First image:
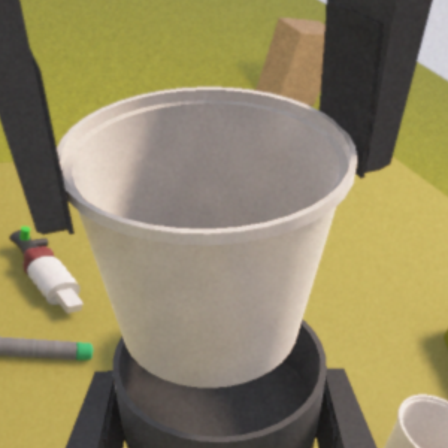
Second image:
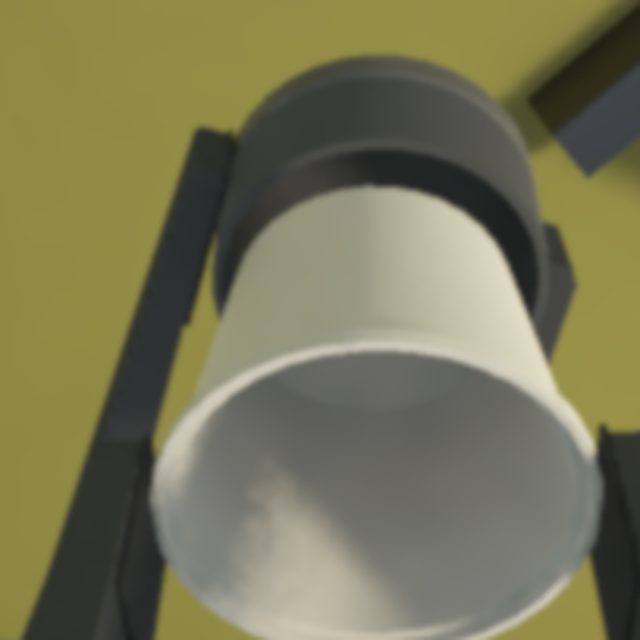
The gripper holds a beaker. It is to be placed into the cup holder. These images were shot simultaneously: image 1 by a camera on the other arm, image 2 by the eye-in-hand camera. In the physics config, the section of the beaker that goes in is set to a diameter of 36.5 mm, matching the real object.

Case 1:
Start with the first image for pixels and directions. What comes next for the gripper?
It's lined up and straight, so slide it straight in.
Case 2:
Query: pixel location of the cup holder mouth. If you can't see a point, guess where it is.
(219, 358)
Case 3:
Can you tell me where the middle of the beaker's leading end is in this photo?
(210, 324)
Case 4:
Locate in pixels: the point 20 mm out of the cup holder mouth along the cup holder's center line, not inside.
(218, 284)
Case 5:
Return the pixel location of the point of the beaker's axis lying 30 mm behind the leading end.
(207, 196)
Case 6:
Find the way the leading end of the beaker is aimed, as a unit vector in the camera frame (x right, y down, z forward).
[0.00, 0.68, 0.73]
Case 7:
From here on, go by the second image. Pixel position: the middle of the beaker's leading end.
(373, 307)
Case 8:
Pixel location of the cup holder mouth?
(380, 289)
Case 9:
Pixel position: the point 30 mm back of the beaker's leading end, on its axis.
(376, 464)
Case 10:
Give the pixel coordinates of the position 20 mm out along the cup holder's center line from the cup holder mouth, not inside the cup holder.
(383, 383)
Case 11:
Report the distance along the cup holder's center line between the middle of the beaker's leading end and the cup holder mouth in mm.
7.8 mm
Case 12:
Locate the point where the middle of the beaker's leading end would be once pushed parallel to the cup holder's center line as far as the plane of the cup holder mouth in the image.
(372, 272)
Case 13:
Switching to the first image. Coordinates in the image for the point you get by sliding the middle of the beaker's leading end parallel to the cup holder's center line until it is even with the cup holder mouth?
(210, 351)
